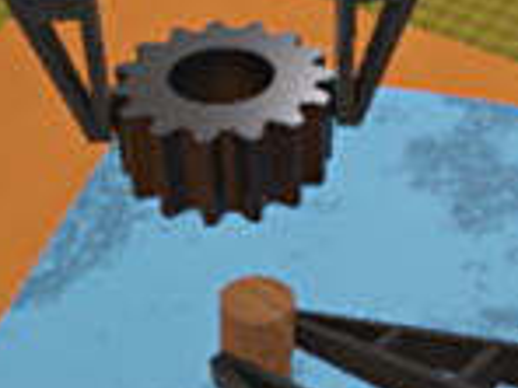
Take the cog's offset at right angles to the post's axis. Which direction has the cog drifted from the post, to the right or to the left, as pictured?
It has drifted to the left.
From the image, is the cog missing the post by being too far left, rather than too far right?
Yes
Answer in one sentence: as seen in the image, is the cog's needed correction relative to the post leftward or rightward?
Its needed correction is rightward.
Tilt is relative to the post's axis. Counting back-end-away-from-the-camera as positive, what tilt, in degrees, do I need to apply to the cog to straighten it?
8 degrees
